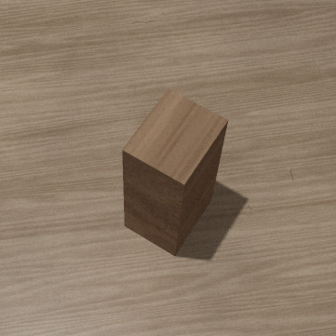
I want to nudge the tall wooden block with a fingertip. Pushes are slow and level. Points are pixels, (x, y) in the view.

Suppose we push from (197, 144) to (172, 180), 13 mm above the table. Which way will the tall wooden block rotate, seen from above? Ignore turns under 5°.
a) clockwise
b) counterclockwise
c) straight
b
